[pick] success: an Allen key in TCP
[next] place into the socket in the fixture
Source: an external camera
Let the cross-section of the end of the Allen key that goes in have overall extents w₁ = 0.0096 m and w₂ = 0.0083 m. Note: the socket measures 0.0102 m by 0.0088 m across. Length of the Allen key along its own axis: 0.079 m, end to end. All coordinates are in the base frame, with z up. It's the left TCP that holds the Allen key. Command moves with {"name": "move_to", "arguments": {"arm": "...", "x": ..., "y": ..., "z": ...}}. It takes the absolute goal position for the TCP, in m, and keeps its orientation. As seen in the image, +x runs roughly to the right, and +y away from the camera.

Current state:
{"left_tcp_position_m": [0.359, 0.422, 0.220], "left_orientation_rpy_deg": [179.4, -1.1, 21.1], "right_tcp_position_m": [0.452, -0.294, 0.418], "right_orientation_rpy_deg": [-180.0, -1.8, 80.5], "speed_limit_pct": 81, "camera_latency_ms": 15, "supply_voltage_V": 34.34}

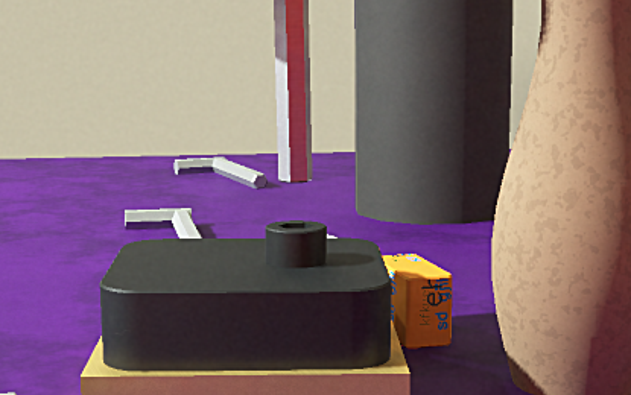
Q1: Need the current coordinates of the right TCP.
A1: [0.452, -0.294, 0.418]
